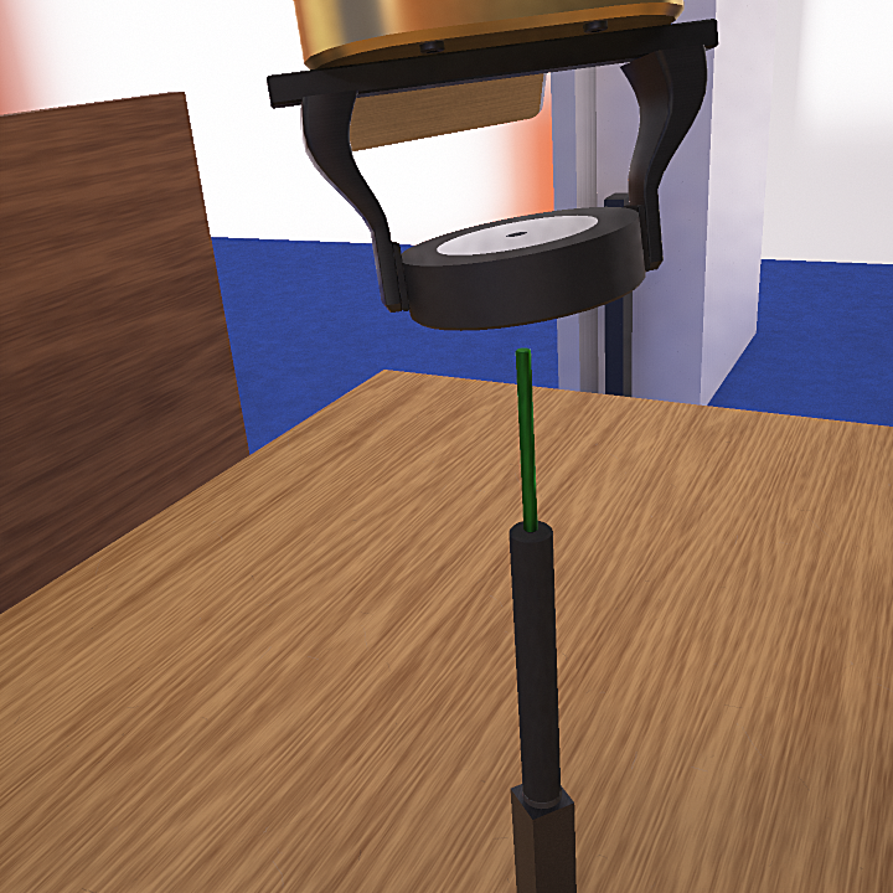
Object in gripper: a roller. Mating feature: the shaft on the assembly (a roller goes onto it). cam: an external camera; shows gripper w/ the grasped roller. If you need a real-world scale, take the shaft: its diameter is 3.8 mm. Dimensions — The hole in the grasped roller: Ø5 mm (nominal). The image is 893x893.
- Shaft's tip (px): (523, 349)
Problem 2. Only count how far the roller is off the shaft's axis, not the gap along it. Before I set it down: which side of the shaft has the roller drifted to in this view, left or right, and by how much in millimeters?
Right, 1.3 millimeters
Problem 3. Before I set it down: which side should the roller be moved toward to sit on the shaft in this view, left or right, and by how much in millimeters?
Left, 1.3 millimeters
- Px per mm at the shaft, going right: 4.1
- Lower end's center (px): (526, 295)
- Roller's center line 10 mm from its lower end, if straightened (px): (524, 253)
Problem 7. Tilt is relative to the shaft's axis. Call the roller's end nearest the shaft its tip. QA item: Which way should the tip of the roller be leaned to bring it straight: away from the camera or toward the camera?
The tip should be leaned 3° away from the camera.
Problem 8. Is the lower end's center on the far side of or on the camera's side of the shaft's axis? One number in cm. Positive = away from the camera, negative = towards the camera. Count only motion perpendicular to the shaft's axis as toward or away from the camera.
-0.26
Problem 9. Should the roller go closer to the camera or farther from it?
Farther
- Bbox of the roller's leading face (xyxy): [411, 264, 645, 331]
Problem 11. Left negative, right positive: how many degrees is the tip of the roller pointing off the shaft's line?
7°
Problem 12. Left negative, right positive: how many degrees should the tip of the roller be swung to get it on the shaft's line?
-7°
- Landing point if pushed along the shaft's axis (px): (528, 353)
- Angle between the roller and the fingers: 7 degrees
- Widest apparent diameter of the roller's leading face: 238 px
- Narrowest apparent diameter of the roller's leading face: 53 px
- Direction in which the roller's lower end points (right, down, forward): [0.19, 0.92, 0.36]
